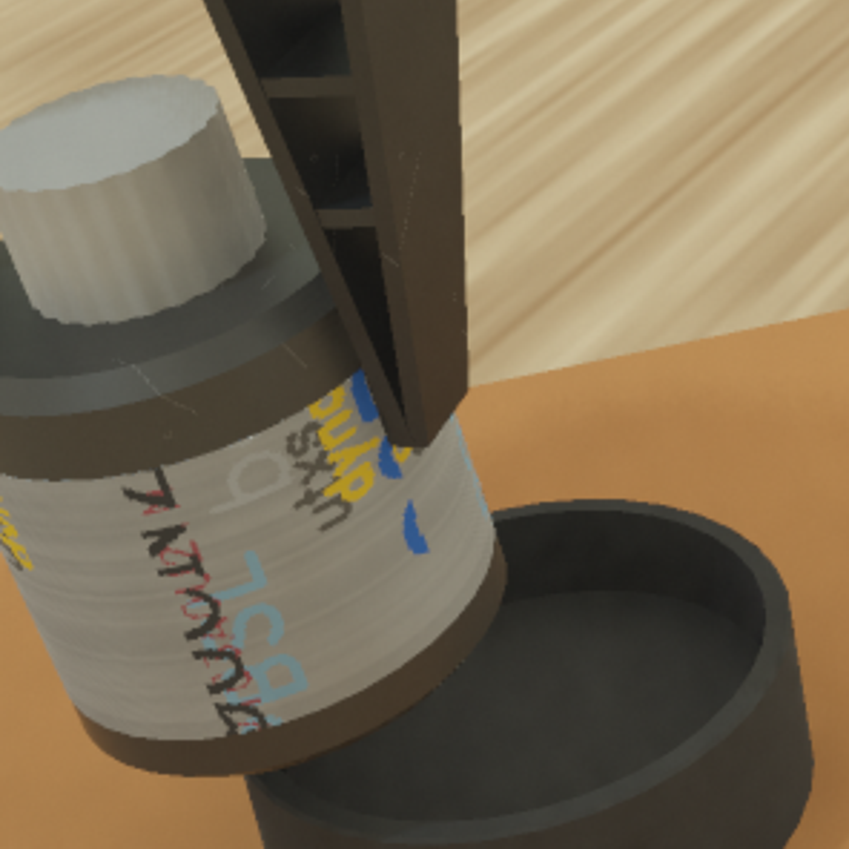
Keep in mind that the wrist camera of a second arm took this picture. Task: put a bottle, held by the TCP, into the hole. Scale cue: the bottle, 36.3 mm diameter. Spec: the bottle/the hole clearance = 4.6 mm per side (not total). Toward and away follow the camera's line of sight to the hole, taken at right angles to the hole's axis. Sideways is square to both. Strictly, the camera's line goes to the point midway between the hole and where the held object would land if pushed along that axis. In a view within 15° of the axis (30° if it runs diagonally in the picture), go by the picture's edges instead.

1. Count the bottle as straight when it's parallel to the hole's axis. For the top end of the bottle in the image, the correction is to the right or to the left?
right
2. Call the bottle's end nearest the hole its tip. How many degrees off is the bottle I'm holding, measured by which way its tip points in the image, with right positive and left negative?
5°
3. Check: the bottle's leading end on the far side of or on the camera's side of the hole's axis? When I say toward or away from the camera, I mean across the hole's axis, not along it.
Camera's side
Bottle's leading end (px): (302, 644)
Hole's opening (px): (518, 652)
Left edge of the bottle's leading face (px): (110, 712)
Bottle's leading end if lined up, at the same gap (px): (500, 567)
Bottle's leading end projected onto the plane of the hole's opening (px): (325, 731)
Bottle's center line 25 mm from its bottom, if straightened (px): (239, 403)
